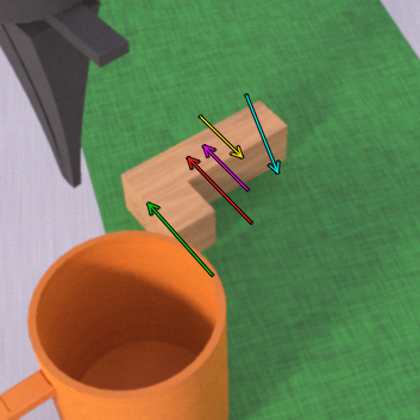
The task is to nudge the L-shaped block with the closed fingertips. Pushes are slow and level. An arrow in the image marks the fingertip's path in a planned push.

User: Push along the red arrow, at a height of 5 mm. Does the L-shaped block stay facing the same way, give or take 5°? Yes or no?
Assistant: No
